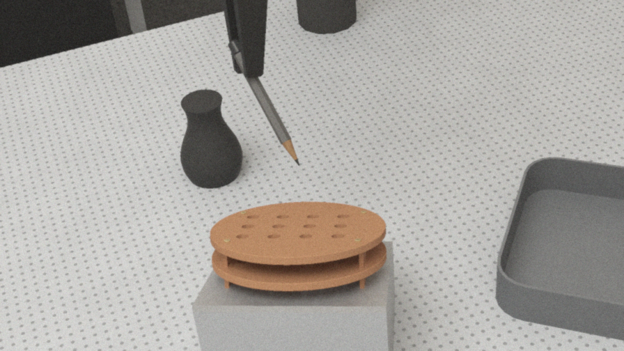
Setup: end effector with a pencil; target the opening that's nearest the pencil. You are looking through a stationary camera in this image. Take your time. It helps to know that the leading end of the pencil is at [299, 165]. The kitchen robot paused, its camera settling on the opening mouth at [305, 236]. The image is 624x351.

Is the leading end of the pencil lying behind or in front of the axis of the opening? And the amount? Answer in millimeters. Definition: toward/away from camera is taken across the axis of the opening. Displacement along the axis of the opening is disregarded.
behind, 5 mm

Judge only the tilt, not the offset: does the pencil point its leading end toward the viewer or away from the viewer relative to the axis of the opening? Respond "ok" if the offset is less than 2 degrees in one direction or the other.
toward

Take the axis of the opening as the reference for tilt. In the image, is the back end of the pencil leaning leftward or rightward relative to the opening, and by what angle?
Leftward, 25.6°

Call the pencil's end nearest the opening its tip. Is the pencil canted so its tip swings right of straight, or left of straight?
Right

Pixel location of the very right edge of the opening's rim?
[312, 235]

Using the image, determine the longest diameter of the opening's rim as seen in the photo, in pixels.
13 px

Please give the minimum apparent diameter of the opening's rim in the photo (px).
4 px

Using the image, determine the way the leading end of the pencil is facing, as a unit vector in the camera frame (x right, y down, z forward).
[0.47, 0.88, -0.09]

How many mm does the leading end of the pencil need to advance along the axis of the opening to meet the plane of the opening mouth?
50 mm

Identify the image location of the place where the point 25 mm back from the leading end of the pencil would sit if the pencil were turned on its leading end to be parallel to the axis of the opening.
[297, 130]
